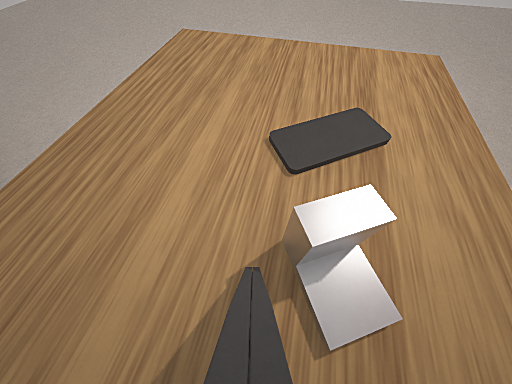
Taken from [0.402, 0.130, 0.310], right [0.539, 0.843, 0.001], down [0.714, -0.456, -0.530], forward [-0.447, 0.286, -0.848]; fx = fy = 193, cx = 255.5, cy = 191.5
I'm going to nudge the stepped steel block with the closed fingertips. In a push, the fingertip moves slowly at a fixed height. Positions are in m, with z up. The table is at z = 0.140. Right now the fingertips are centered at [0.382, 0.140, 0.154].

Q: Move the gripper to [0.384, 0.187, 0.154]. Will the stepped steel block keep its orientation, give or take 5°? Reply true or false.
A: false

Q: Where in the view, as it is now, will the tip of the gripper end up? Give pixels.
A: [303, 246]

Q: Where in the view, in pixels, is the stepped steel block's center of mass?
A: [332, 248]
